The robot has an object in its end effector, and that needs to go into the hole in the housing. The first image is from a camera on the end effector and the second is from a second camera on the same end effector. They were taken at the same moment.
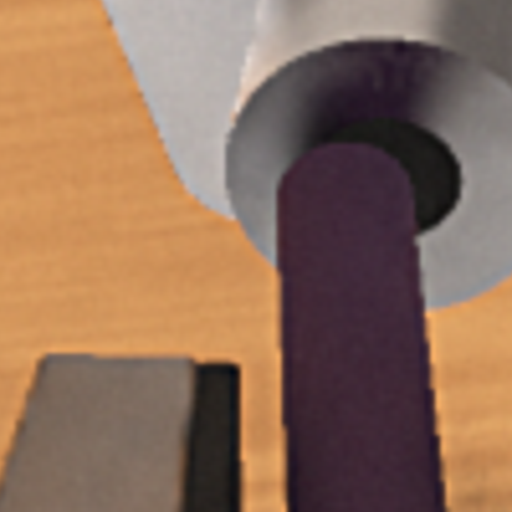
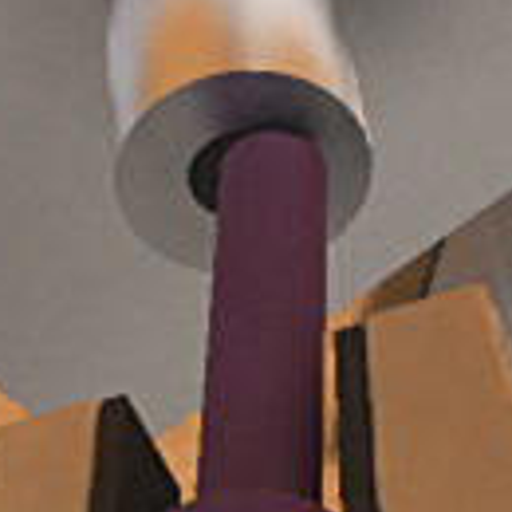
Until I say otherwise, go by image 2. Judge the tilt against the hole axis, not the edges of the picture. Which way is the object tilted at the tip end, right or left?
Right

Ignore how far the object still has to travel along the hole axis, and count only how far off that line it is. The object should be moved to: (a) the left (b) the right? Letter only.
a

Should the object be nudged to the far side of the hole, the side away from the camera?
Yes

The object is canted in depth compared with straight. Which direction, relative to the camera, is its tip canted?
Toward the camera

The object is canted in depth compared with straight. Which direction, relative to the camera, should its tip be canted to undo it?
Away from the camera

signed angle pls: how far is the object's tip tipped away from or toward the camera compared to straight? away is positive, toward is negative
-2°
